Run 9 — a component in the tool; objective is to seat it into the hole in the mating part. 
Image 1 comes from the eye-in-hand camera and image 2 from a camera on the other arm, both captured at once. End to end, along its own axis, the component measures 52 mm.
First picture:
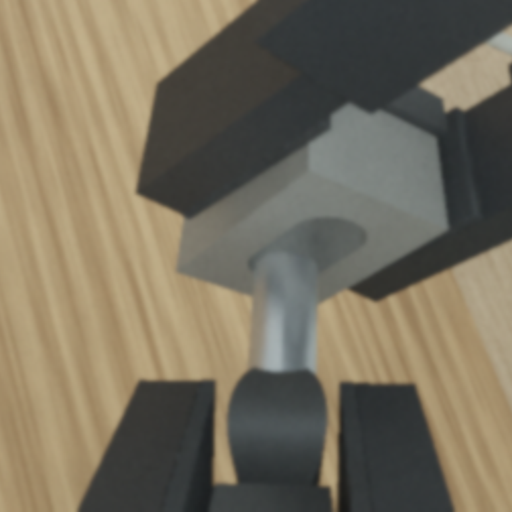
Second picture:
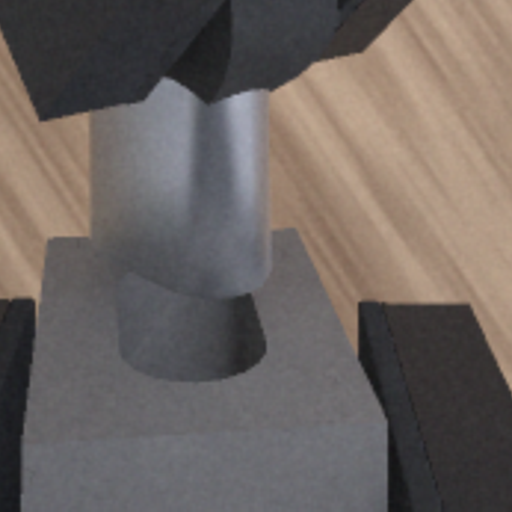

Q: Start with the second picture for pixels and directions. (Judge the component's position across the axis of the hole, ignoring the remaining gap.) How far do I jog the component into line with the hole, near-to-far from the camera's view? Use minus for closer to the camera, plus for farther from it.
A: -5.6 mm

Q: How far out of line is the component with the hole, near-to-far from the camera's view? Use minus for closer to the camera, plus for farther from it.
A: +5.6 mm

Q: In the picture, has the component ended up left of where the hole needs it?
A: Yes

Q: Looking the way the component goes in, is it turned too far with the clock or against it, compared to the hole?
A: Against it

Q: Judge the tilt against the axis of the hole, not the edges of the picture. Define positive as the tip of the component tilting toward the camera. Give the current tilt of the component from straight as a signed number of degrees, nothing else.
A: 2
